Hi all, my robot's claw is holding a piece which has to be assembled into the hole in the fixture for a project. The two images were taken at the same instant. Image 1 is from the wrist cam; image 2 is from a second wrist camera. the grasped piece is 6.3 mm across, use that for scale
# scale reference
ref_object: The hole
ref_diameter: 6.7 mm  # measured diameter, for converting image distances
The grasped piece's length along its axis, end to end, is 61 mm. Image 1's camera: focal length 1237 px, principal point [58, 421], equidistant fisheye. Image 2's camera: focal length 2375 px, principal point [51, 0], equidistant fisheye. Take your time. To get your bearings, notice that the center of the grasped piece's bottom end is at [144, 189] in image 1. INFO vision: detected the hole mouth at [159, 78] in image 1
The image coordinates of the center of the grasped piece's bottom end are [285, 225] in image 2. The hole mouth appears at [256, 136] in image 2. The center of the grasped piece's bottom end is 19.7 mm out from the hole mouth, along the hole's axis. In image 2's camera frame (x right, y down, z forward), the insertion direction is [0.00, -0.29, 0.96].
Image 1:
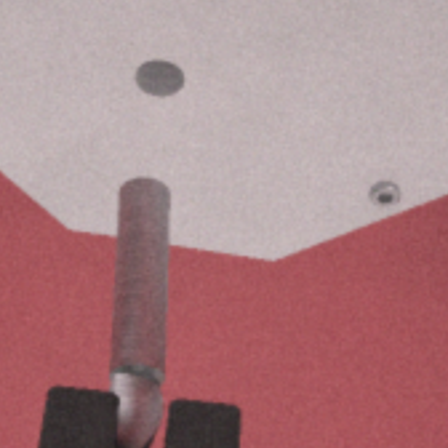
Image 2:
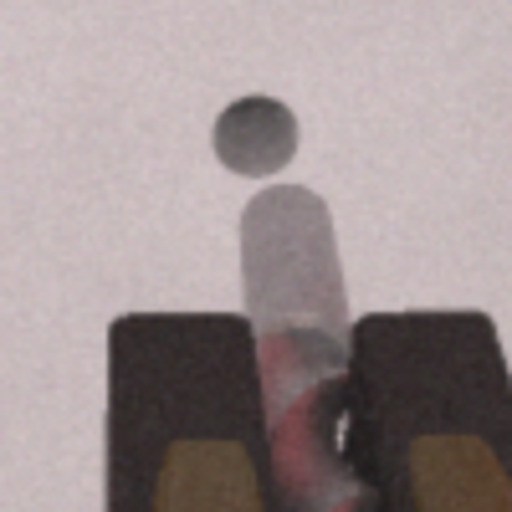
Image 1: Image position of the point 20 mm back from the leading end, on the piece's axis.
[139, 327]

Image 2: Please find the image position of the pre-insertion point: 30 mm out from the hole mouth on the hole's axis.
[294, 297]

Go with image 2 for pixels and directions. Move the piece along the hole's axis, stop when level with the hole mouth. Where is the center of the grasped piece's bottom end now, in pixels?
[261, 127]

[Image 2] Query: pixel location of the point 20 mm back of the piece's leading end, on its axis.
[298, 325]

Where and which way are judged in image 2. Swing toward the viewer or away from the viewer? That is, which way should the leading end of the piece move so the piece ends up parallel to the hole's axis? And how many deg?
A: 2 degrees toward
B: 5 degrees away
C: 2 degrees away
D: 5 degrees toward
D

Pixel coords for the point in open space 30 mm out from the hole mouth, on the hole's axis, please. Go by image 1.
[141, 249]

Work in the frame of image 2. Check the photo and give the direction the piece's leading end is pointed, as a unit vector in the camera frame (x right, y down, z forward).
[0.06, -0.21, 0.98]

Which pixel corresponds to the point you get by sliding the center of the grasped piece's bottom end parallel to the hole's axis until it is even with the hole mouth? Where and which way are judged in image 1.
[156, 82]

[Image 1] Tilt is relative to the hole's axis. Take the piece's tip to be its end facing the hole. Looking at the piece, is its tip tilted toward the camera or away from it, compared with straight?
toward

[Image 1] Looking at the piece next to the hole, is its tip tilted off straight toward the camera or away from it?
Its tip is tilted off toward the camera.

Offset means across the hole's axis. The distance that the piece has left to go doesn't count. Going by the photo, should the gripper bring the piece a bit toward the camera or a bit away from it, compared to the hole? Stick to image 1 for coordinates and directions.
A bit toward the camera, 1 mm.
